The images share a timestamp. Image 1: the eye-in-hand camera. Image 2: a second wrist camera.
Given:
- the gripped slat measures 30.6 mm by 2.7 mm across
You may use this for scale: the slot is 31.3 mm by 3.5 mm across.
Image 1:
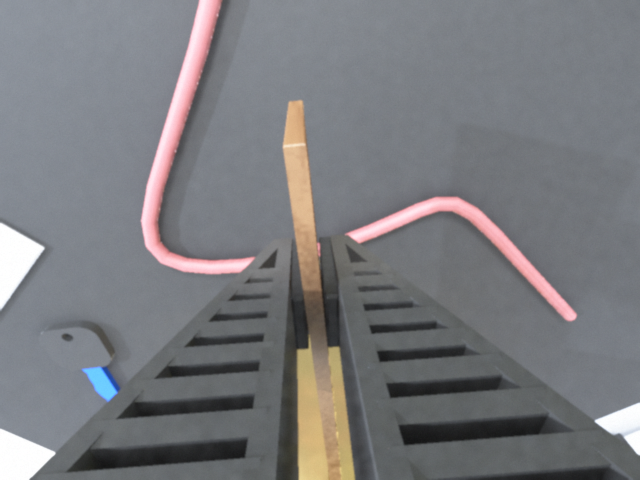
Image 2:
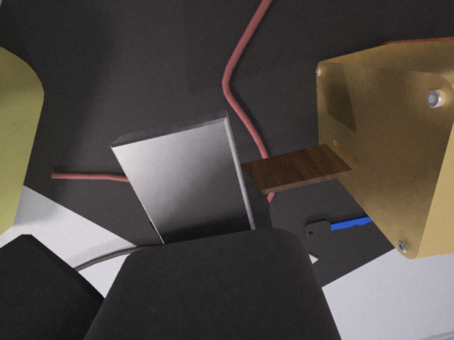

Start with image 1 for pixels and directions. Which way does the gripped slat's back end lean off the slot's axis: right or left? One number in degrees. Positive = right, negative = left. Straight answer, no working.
-2

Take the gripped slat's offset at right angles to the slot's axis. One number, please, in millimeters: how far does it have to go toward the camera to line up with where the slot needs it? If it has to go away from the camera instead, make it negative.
-1.5 mm

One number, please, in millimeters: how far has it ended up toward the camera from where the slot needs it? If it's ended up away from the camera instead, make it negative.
+1.5 mm
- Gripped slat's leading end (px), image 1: (331, 430)
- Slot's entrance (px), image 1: (331, 435)
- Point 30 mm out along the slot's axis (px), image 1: (328, 366)
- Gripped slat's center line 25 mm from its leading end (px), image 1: (324, 372)
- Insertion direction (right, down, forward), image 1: [0.04, 0.86, 0.51]
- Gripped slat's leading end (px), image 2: (337, 157)
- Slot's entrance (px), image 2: (346, 153)
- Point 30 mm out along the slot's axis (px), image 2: (287, 165)
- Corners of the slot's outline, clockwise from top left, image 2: (333, 139), (363, 165), (363, 172), (333, 145)
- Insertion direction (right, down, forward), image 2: [0.97, -0.20, -0.13]
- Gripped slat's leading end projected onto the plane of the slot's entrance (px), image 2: (348, 155)
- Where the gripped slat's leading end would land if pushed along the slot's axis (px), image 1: (332, 440)
